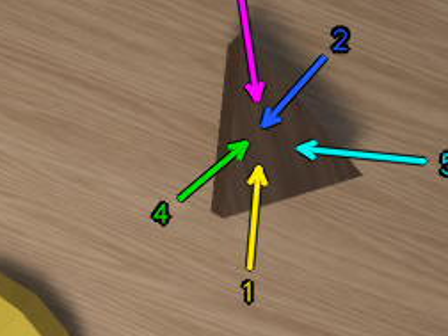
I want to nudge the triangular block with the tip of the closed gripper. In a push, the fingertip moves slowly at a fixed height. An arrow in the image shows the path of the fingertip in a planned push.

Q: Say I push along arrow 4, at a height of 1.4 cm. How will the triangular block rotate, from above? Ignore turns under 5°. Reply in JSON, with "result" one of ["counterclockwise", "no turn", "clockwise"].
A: {"result": "no turn"}
